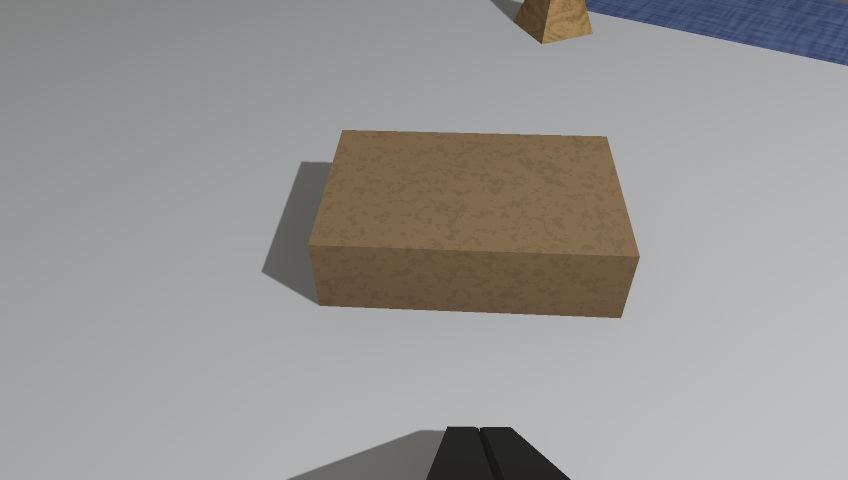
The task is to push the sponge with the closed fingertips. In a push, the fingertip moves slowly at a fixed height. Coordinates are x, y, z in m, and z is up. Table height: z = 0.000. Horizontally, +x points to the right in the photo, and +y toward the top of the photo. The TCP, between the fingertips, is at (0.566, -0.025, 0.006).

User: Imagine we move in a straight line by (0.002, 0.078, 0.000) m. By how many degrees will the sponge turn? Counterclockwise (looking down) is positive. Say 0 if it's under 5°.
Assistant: 0

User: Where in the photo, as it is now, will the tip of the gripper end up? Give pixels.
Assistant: (469, 236)

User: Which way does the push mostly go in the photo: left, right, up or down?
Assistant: up

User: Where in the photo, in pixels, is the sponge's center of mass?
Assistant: (470, 216)

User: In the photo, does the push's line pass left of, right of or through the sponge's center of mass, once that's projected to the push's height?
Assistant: Through it
